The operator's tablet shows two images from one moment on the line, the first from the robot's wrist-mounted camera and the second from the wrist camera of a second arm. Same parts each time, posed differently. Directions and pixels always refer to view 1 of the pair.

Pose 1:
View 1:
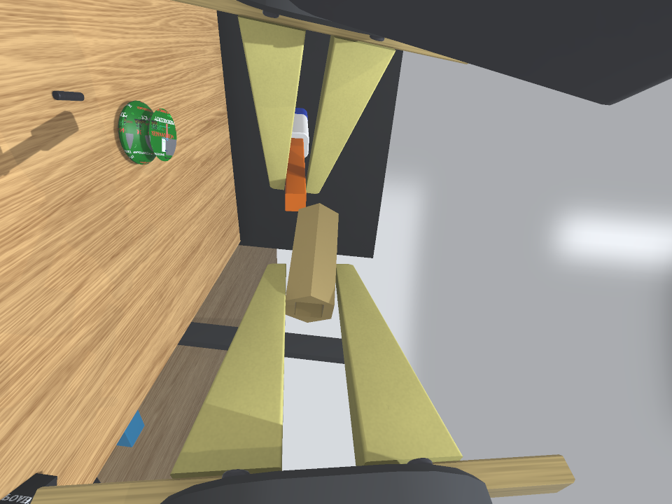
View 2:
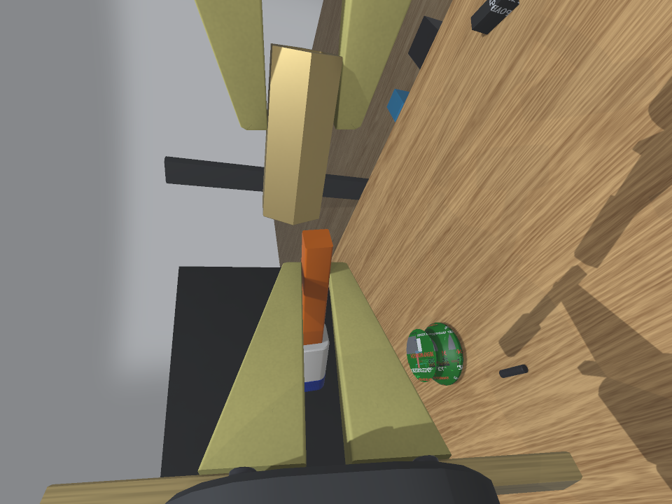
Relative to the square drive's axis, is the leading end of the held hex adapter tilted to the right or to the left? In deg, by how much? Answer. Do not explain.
Right, 7°
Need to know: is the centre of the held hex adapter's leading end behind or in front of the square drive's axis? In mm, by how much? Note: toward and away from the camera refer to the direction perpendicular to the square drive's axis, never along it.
Behind, 0.2 mm
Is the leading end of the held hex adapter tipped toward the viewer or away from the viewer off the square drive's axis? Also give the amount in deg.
Toward, 10°
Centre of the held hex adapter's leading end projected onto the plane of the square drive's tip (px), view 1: (316, 202)

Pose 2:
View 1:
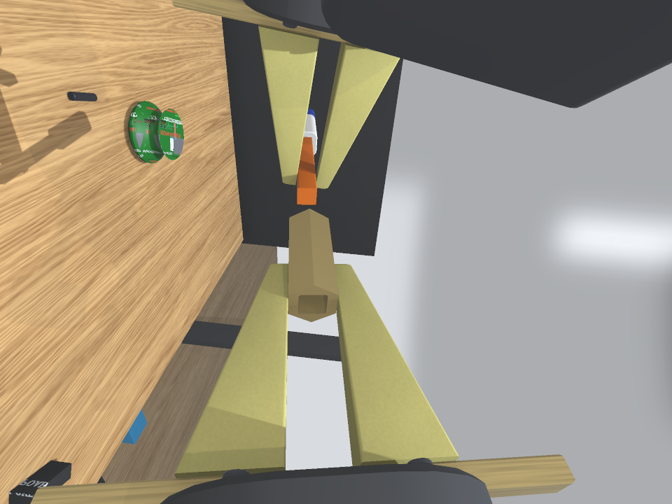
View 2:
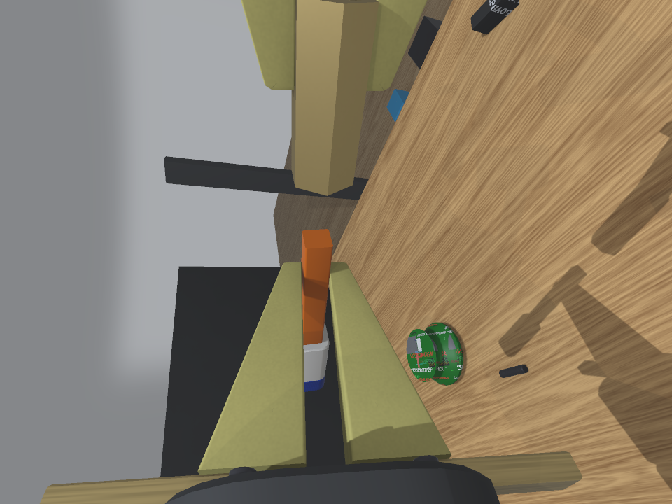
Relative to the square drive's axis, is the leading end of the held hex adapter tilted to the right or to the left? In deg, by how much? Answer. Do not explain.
0°
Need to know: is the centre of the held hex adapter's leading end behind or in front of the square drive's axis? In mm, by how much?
0.0 mm
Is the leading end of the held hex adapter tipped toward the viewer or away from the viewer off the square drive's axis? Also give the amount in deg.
0°
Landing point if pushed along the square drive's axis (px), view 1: (306, 196)
